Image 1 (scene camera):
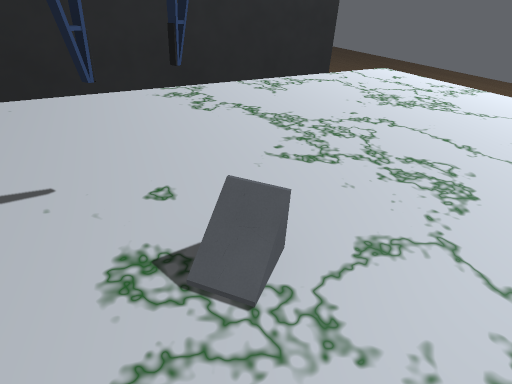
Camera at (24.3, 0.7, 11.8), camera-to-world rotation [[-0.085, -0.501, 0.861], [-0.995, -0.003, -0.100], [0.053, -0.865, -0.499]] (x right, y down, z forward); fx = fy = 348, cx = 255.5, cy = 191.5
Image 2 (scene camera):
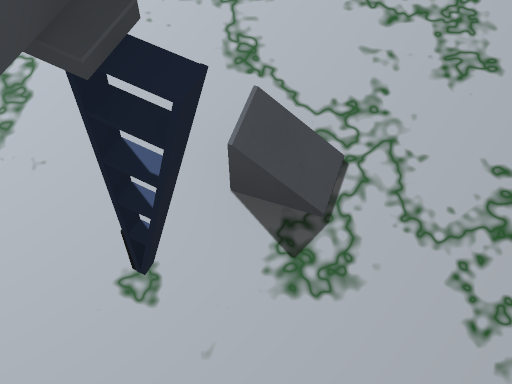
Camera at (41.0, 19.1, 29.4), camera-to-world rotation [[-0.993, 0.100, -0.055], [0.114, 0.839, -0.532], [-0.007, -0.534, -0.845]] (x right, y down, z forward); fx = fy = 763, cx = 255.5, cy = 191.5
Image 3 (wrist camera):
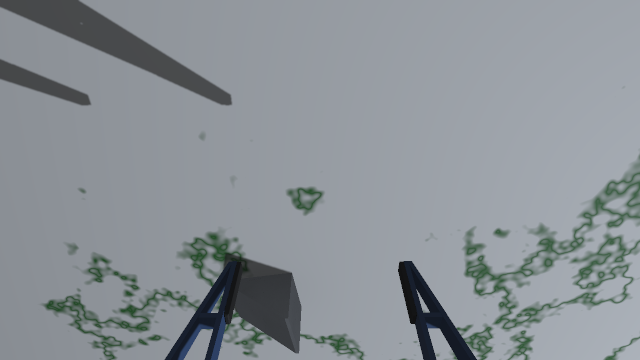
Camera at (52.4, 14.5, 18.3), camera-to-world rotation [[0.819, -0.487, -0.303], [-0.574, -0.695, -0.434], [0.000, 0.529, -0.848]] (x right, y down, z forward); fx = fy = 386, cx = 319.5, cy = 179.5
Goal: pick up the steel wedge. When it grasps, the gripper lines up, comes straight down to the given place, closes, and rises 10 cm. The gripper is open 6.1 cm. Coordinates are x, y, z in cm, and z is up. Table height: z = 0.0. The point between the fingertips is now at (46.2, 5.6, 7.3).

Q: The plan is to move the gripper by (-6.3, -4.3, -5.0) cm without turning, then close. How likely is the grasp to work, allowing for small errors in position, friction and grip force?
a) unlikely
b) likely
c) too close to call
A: a
